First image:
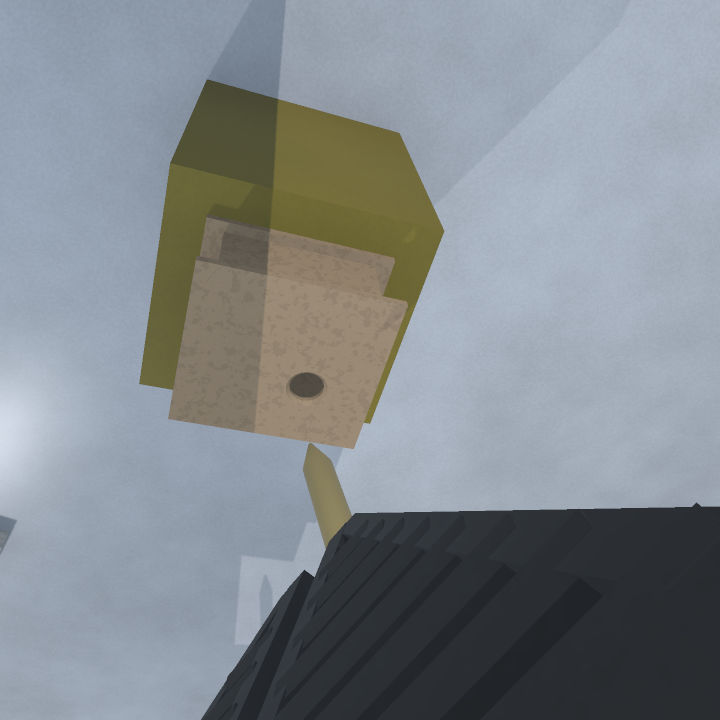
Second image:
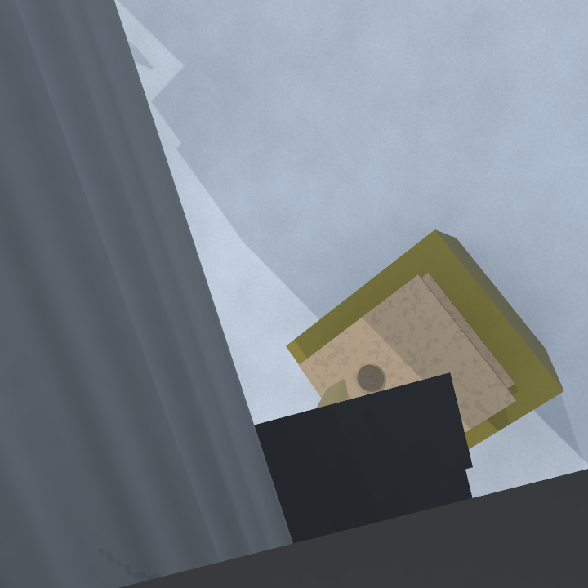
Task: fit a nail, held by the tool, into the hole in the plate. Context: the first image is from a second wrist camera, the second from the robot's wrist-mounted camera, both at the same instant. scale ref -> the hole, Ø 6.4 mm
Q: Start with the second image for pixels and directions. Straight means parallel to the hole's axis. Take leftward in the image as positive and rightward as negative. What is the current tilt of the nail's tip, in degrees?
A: 4°
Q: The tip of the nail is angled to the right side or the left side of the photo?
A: It is angled to the left side.
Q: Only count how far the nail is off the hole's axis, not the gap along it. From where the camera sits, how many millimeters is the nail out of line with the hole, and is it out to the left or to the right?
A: 3 mm, to the left
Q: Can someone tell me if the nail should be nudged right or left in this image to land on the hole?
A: It should be nudged right.
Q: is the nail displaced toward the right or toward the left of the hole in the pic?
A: toward the left
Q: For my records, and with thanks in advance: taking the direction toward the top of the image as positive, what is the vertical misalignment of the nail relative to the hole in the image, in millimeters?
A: +2 mm
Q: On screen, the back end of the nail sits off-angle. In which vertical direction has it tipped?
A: Down
